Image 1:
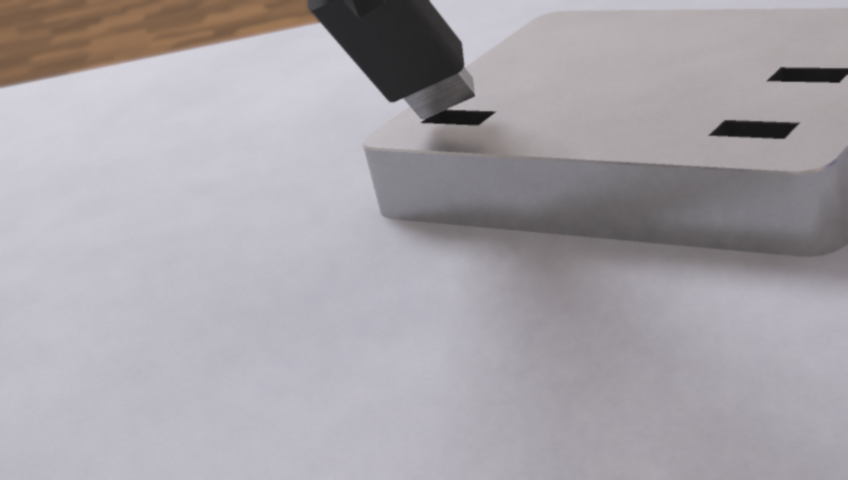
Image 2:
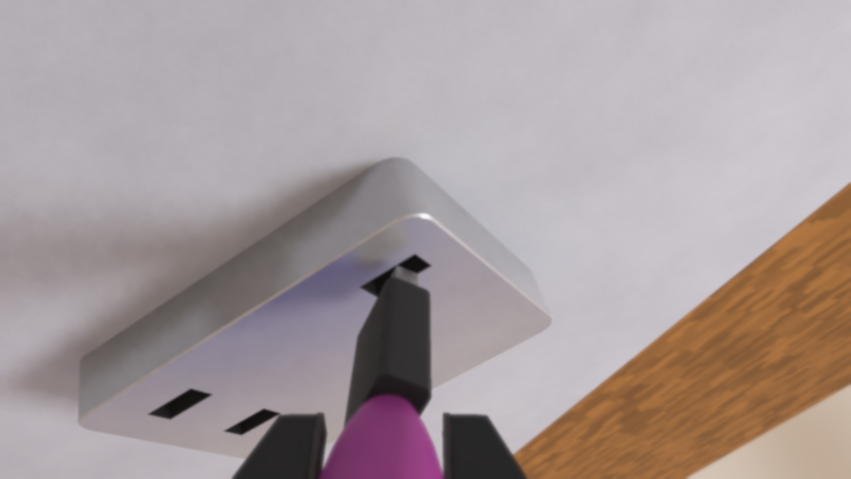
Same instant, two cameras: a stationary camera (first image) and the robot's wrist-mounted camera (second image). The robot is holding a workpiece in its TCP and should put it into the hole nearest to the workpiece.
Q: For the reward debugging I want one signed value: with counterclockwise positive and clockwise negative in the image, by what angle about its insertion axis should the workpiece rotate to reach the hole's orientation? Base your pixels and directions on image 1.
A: -29°

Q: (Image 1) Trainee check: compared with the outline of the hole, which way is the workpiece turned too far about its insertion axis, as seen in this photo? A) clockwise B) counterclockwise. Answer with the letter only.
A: B

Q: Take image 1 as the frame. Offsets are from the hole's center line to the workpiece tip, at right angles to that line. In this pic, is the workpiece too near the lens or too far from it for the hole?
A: Too near

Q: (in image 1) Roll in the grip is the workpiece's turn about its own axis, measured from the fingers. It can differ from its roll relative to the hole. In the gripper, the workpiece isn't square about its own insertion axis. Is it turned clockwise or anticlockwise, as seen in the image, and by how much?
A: clockwise, 25°

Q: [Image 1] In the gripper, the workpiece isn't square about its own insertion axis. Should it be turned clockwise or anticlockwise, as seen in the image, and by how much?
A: anticlockwise, 25°

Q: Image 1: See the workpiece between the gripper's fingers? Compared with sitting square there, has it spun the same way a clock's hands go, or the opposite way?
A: It has spun the same way as a clock's hands, by 25°.

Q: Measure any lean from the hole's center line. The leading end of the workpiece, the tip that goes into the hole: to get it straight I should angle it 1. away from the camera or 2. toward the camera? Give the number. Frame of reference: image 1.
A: 2

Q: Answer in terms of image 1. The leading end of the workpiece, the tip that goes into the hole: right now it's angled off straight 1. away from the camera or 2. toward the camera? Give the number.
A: 1

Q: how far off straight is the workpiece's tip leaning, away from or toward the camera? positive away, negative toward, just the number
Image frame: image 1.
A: +23°

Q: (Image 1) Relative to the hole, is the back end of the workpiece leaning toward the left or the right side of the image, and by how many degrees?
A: Toward the left side, 20 degrees

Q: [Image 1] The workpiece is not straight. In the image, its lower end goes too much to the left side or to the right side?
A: right

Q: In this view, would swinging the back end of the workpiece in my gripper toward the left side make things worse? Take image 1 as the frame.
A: Yes

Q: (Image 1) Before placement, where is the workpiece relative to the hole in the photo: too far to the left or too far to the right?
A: It's too far to the left.

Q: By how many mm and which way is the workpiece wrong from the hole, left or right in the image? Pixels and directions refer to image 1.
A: 1 mm left
